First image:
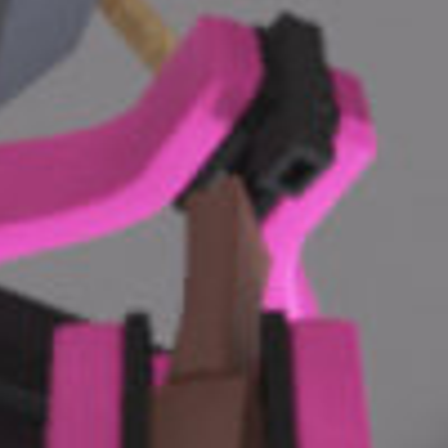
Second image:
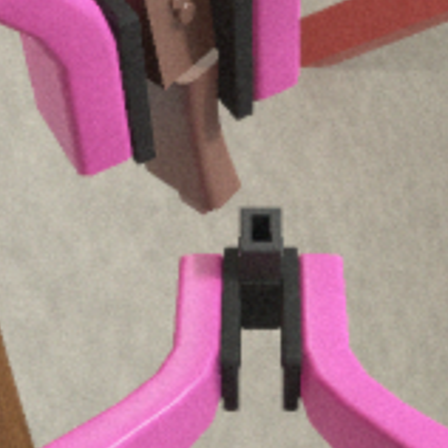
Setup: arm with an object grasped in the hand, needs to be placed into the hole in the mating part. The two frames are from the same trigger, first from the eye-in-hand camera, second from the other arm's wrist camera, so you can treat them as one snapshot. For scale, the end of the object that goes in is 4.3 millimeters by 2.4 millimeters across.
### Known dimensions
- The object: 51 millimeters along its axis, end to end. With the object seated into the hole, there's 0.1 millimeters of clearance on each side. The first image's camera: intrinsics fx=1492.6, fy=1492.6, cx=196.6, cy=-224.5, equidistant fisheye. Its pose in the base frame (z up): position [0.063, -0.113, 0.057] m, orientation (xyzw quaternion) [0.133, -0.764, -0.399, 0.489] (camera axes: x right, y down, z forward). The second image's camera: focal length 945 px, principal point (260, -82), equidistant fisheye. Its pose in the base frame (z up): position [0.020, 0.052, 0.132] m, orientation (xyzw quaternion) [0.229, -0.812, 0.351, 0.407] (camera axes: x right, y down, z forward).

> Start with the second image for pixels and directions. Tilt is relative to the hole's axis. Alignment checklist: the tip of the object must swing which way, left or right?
left
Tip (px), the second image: (198, 203)
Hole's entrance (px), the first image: (295, 174)
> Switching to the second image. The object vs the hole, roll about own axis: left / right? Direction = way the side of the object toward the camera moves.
Right
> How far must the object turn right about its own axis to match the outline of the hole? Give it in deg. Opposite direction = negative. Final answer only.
-50
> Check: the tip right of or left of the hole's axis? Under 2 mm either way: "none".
Left
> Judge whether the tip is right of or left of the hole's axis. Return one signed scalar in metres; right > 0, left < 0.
-0.008
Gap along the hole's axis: 0.006 m
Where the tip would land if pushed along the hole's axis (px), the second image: (200, 228)
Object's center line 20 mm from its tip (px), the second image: (175, 103)
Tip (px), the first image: (232, 189)
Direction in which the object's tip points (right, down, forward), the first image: [0.08, -0.48, 0.87]
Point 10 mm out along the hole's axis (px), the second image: (260, 184)
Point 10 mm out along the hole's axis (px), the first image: (300, 242)
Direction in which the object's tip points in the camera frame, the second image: [0.09, 0.80, 0.59]
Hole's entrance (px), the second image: (260, 227)
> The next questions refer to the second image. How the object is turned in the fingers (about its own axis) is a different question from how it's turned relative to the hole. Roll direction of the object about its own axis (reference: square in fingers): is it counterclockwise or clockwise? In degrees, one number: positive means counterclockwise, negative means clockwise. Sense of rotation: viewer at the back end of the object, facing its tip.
17
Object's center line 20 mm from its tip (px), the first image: (220, 334)
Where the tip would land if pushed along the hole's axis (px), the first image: (231, 149)
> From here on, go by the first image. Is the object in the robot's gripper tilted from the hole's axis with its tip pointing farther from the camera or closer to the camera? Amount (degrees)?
3 degrees farther
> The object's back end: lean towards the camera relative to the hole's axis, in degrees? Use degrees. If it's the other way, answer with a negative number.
3
